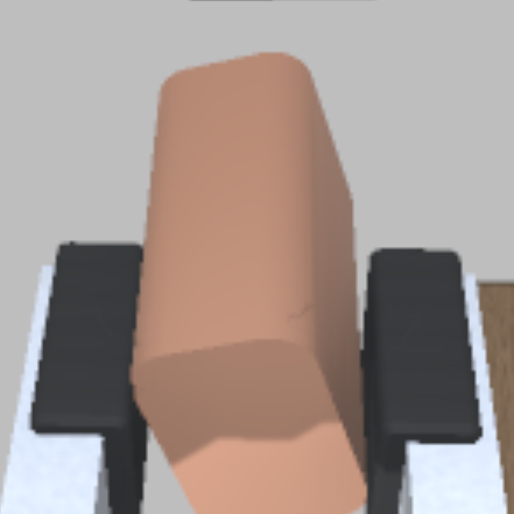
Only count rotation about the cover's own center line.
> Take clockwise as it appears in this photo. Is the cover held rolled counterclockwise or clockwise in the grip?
counterclockwise
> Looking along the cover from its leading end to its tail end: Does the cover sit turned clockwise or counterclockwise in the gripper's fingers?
clockwise
